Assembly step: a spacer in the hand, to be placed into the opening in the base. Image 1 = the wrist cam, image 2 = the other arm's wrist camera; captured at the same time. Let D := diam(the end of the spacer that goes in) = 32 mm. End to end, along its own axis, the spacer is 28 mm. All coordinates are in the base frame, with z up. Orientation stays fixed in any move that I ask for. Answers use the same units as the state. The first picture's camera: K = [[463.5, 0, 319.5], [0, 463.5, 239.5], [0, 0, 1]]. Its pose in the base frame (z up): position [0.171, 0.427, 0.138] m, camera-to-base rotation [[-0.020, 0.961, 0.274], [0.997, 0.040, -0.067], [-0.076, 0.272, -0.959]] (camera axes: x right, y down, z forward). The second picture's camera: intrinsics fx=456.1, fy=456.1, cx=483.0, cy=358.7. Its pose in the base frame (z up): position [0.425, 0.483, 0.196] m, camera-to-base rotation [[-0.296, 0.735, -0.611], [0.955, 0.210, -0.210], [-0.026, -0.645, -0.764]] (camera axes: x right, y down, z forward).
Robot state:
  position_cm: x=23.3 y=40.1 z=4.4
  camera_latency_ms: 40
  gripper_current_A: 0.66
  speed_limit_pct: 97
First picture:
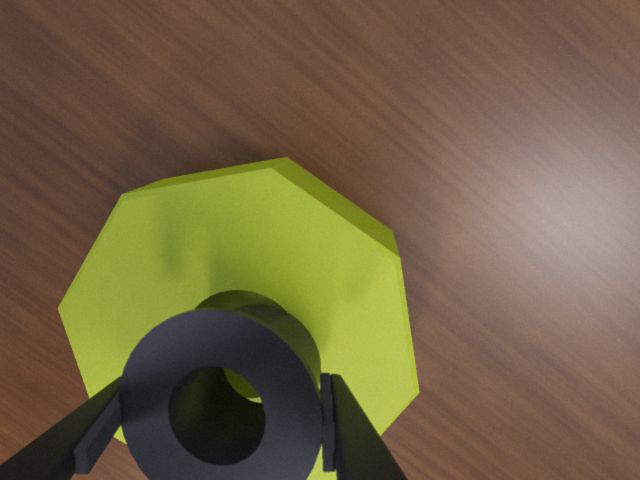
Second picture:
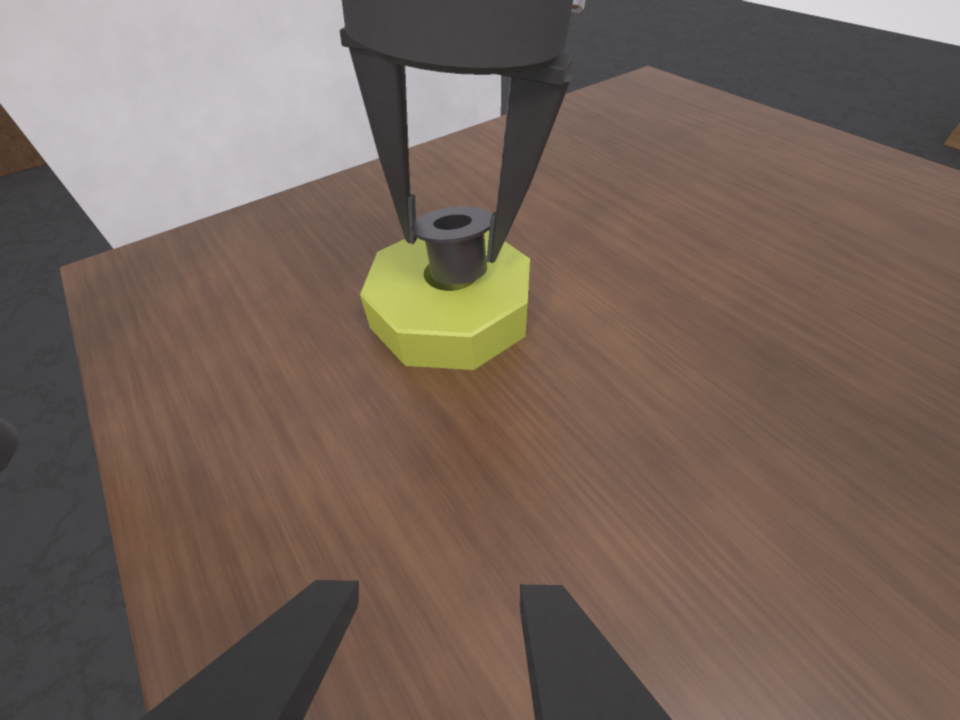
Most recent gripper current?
0.66 A
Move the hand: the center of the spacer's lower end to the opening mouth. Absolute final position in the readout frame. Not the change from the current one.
x=23.1 y=39.5 z=3.9
